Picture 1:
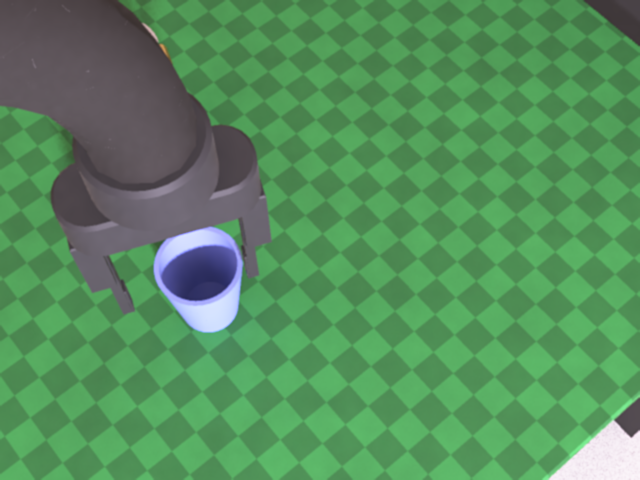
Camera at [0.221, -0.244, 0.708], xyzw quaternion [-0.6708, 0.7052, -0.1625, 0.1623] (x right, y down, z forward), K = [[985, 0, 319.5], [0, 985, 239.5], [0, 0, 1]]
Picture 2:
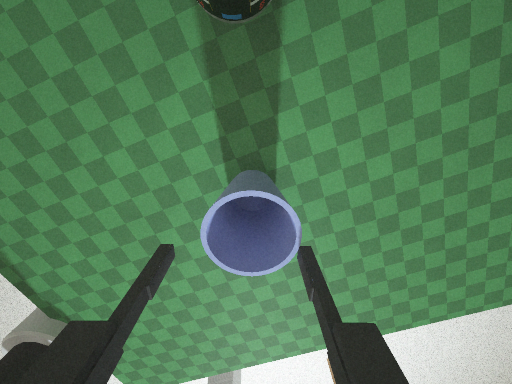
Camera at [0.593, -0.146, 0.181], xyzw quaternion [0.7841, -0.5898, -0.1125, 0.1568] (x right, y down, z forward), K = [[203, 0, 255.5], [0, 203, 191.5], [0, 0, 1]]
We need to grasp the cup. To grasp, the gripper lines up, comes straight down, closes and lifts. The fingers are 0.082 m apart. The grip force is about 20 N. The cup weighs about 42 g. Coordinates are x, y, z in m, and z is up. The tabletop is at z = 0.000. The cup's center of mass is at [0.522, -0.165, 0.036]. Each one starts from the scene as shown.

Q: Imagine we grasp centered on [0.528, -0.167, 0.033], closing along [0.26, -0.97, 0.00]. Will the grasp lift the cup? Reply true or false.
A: true

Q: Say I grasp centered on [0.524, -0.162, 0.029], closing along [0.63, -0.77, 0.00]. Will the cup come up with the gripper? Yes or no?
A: Yes

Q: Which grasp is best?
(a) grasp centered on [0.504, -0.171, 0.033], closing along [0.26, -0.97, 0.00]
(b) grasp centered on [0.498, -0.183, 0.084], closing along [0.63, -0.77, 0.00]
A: (a)

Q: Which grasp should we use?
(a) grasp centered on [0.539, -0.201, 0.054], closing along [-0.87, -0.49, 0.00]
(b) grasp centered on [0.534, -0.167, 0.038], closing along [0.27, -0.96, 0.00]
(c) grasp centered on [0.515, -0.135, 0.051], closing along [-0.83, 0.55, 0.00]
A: (b)

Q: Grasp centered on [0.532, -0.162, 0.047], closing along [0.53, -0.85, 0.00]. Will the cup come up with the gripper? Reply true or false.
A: true
